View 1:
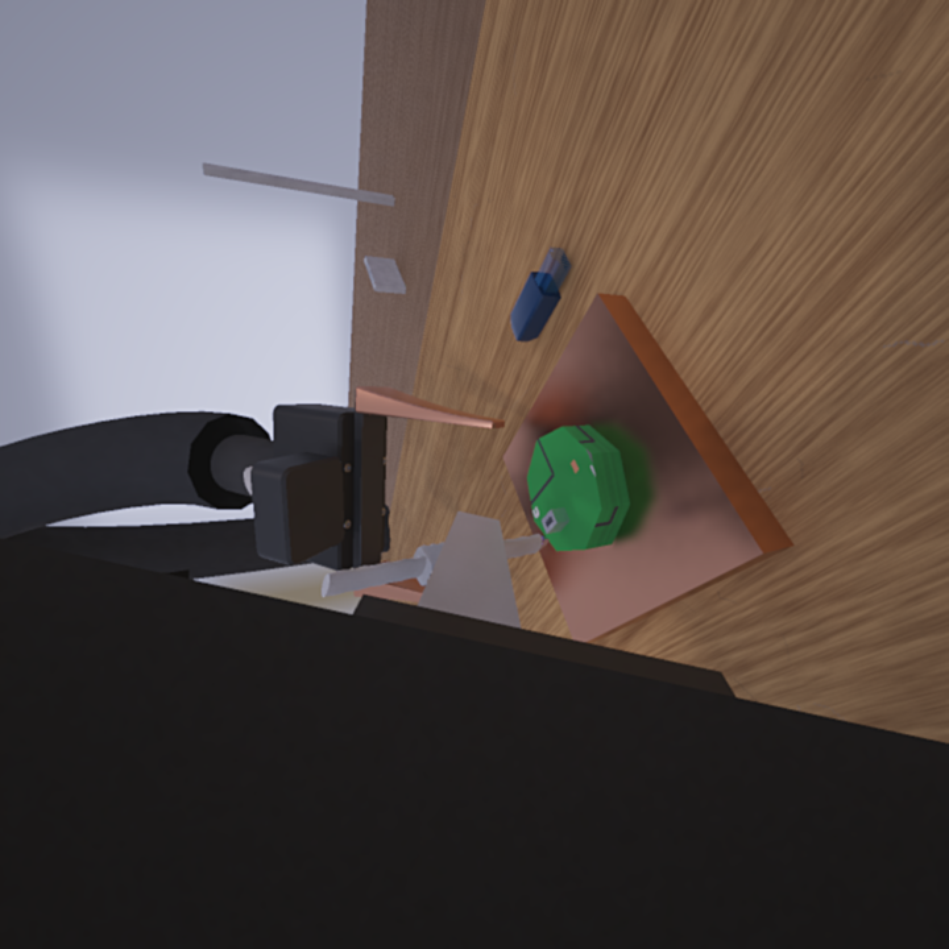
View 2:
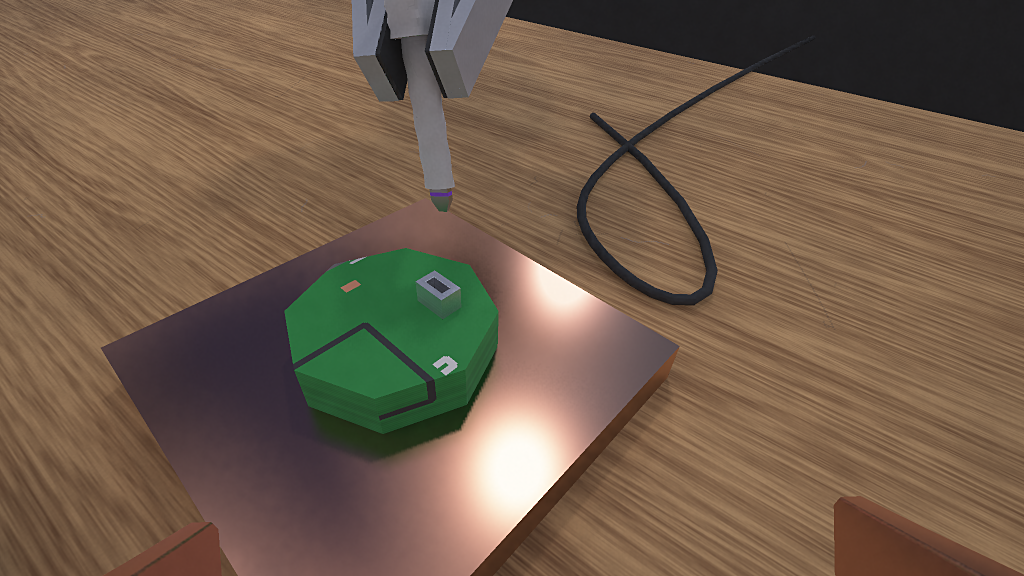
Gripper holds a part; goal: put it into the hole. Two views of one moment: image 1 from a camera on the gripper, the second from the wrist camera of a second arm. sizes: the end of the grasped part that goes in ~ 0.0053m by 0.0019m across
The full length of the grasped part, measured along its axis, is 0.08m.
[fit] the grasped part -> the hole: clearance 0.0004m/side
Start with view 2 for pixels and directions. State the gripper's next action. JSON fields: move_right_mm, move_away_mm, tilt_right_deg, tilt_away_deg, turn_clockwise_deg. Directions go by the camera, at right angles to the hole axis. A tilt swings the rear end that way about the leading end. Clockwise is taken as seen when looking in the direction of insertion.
{"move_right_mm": -2.7, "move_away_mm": -15.6, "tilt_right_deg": 5, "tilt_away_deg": -17, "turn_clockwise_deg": 18}

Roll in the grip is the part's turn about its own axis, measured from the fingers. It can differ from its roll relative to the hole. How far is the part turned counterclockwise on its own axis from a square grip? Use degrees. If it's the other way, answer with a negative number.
-15

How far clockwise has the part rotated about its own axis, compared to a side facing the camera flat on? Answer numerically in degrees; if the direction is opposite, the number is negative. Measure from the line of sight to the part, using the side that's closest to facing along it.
35

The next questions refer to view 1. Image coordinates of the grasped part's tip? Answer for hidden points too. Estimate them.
(547, 541)

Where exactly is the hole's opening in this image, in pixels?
(548, 521)

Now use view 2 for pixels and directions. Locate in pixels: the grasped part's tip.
(443, 211)

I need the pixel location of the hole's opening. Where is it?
(437, 284)

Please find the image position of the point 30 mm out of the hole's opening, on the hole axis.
(428, 173)

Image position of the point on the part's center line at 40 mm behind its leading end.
(415, 33)

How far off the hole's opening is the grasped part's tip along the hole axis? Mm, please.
11.0 mm

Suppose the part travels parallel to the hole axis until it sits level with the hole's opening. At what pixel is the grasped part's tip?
(445, 246)

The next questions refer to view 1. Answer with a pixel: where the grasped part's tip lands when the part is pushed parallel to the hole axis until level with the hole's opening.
(572, 537)
